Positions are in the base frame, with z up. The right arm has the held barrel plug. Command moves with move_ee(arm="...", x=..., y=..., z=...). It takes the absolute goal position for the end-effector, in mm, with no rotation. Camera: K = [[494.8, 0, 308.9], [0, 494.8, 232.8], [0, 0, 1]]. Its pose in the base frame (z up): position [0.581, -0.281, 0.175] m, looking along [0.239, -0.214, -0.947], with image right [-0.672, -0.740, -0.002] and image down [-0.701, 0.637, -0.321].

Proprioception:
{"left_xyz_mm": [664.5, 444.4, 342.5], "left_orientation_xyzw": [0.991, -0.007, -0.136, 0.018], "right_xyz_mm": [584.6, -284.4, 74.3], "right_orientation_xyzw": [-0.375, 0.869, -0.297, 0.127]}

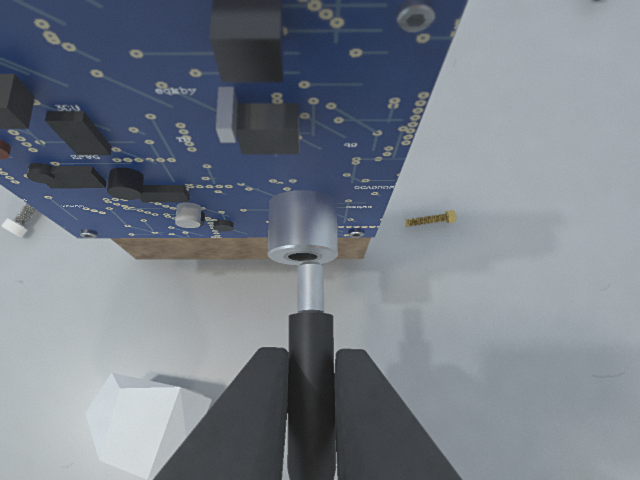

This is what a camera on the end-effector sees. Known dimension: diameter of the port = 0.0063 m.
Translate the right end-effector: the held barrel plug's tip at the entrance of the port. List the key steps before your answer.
Now at [584.6, -284.4, 74.3]
Move by [2.3, 0.2, -0.2]
x: 584.6 + 2.3 = 586.9
y: -284.4 + 0.2 = -284.2
z: 74.3 - 0.2 = 74.1
=> move_ee(arm="right", x=586.9, y=-284.2, z=74.1)
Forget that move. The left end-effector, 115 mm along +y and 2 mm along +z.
move_ee(arm="left", x=664.5, y=559.4, z=344.5)
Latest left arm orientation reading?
[0.991, -0.007, -0.136, 0.018]
